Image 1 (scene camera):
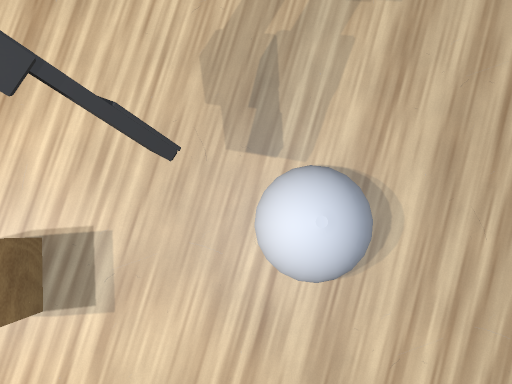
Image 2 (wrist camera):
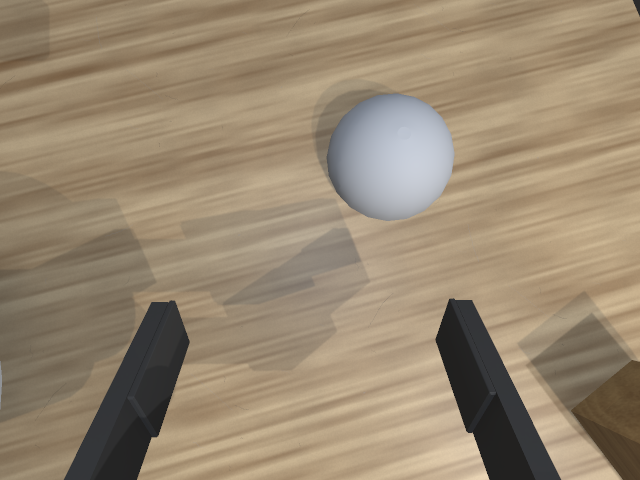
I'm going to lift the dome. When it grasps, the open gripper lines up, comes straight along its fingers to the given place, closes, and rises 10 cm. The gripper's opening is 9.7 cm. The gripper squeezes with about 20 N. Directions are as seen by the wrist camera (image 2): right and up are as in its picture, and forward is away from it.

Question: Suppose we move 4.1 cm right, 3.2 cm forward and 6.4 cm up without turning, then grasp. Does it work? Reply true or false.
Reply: false

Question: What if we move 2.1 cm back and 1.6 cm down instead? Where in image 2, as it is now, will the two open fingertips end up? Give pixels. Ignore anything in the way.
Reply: (156, 387) and (464, 384)

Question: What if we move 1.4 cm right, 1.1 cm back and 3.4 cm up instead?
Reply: (210, 229) and (491, 228)
